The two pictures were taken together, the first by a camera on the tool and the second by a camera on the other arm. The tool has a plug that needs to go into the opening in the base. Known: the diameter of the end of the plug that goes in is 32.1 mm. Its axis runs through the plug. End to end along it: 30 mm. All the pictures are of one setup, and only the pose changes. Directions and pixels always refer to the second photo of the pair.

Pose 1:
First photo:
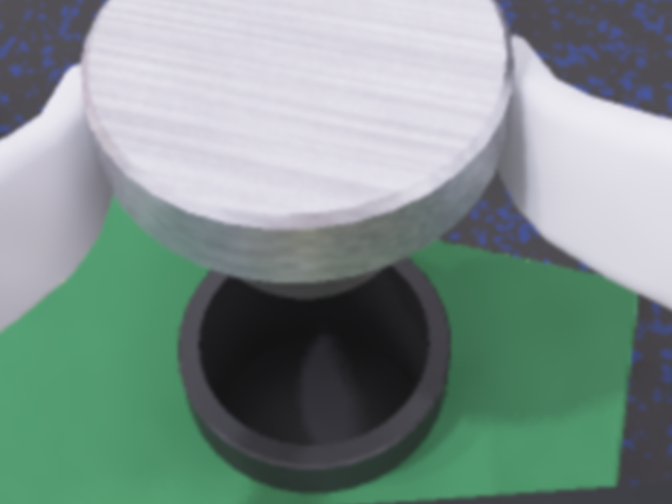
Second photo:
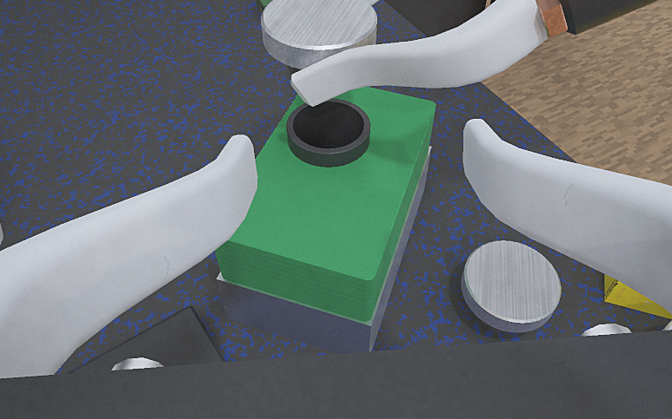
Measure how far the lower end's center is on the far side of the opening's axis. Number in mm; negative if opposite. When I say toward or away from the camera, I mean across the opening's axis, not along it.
0
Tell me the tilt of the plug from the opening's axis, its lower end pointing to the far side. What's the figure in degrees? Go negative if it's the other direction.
0
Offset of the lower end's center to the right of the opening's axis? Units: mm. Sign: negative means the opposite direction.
-3
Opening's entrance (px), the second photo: x=328, y=124
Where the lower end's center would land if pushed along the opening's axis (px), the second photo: x=322, y=123

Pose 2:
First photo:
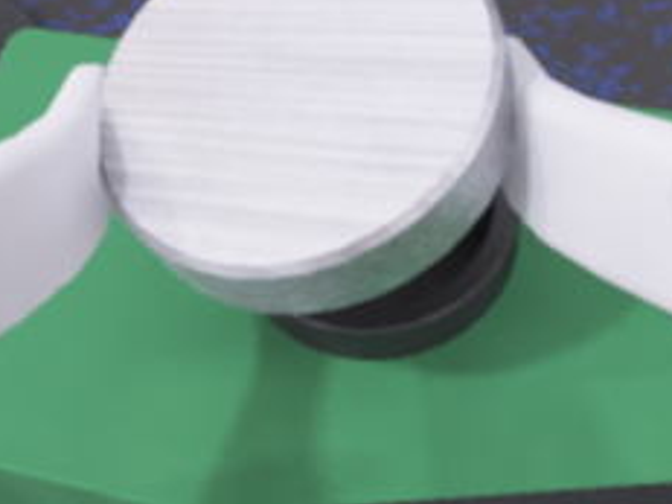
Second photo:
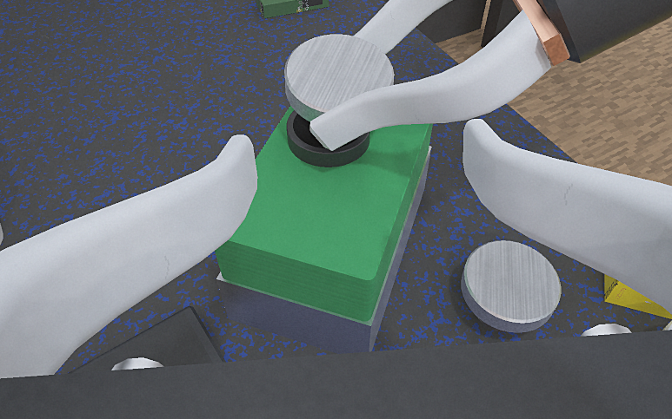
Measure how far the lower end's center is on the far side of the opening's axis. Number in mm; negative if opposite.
-1
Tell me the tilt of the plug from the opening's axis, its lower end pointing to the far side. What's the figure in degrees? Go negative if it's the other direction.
10
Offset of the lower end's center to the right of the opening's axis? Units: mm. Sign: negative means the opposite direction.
4
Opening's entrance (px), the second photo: x=328, y=124
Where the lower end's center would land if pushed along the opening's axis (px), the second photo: x=337, y=125

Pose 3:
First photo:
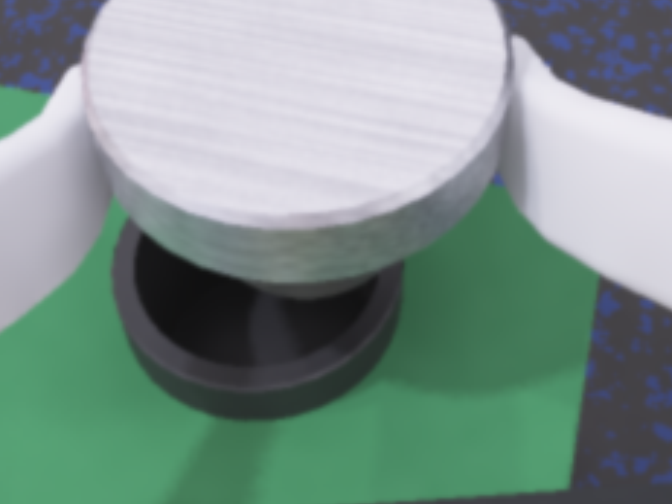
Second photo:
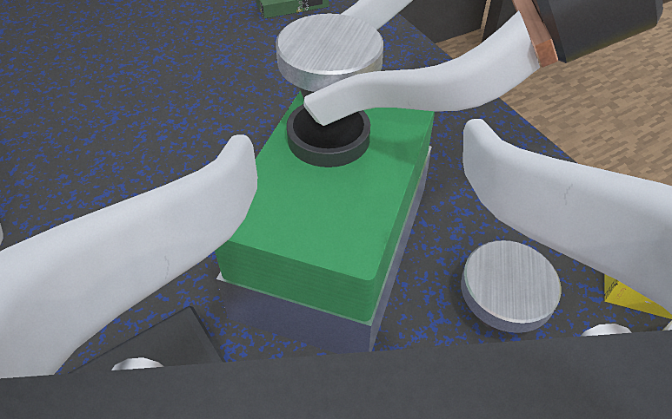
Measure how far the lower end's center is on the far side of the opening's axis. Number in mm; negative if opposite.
7
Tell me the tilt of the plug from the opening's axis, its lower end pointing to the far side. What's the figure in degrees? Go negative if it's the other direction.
0
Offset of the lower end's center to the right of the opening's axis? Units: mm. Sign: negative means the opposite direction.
1
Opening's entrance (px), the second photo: x=328, y=124
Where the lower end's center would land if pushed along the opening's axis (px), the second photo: x=331, y=114
